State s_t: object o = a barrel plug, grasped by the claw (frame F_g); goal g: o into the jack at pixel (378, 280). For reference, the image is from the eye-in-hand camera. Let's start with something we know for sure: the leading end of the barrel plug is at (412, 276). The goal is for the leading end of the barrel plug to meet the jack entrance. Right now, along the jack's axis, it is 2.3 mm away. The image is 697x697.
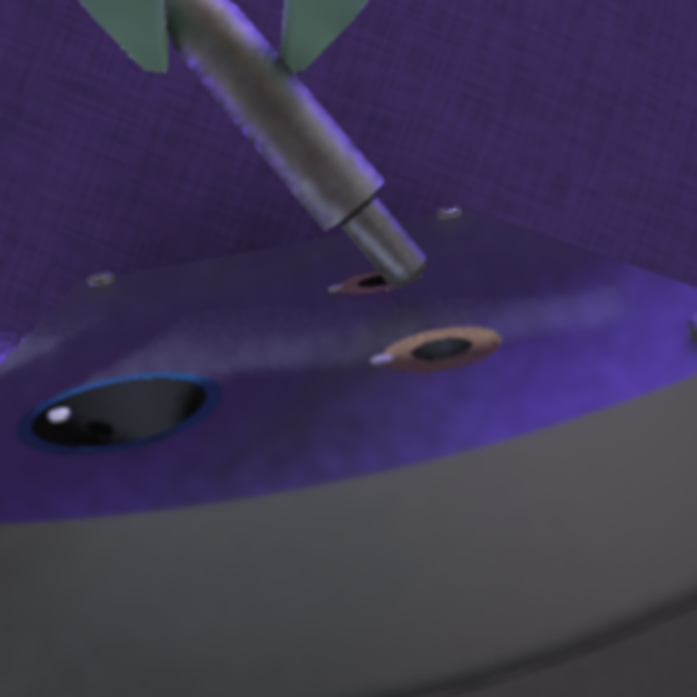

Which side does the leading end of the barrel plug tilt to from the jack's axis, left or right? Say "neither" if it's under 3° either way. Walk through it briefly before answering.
Leading end at (412, 276)
30 mm back along its center line: (251, 82)
If it were straight, that would be at (367, 25)
The difference has a component of 125.8 px left
At about 8.49 px/mm, that's 125.8 / 8.49 = 14.8 mm
Its tail end leans asin(14.8 / 30) = 30° that way, so its leading end points right
Answer: right
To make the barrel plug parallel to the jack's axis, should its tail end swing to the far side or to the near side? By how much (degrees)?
2° to the near side
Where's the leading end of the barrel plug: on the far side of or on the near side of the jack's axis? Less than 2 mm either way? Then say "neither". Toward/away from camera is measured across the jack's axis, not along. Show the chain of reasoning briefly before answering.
Leading end at (412, 276), jack at (378, 280)
Gap along the axis ≈ 2.3 mm
Pushed straight in, it lands at (415, 294)
Its miss has a component of 20.0 px to the near side
Scale that way ≈ 2.05 px/mm
Offset = 20.0 / 2.05 = 9.8 mm
Answer: near side
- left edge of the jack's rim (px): (356, 284)
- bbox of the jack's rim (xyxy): [356, 274, 400, 287]
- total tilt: 30°
